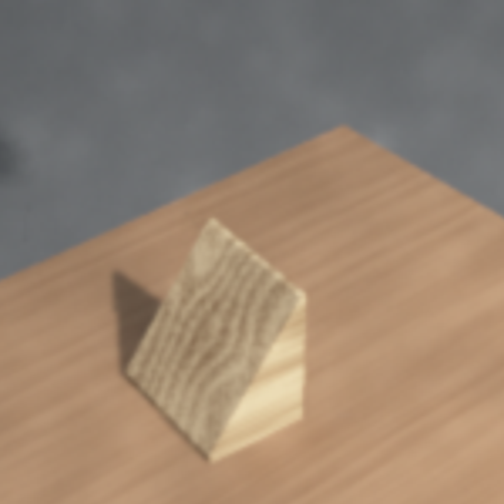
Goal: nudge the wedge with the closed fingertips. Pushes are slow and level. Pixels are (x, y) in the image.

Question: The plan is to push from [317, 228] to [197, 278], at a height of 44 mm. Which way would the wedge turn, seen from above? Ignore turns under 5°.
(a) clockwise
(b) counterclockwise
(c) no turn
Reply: b

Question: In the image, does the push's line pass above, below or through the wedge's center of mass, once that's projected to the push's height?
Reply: Above it

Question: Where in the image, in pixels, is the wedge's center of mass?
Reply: [225, 350]
